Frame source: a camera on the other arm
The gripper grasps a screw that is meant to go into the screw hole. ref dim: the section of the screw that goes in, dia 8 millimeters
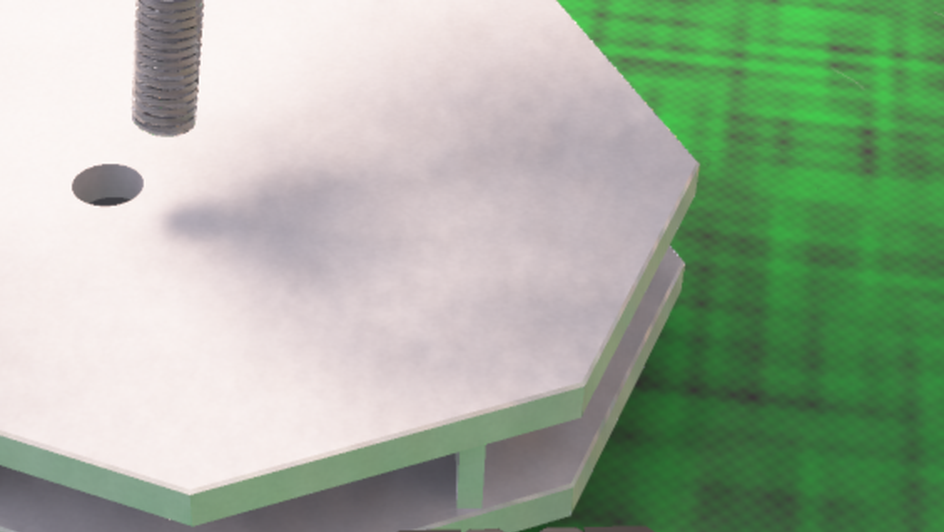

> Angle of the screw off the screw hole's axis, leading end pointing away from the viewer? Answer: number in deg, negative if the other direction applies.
-1
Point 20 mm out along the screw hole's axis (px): (91, 49)
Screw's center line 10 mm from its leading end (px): (167, 47)
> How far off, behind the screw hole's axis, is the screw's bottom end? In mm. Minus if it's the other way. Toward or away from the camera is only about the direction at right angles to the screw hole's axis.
-7
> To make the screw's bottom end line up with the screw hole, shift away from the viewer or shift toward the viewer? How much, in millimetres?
Away, 7 mm
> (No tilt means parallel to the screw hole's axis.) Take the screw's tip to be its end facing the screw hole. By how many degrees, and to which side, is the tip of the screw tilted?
7° to the left
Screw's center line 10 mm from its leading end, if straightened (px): (157, 48)
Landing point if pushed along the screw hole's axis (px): (172, 214)
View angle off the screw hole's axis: 54°
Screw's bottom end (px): (163, 120)
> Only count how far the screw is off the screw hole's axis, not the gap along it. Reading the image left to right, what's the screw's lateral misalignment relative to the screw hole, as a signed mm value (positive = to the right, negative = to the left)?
+8 mm
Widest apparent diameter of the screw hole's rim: 73 px
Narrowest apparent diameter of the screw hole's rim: 42 px
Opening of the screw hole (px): (107, 184)
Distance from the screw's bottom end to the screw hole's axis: 11 mm
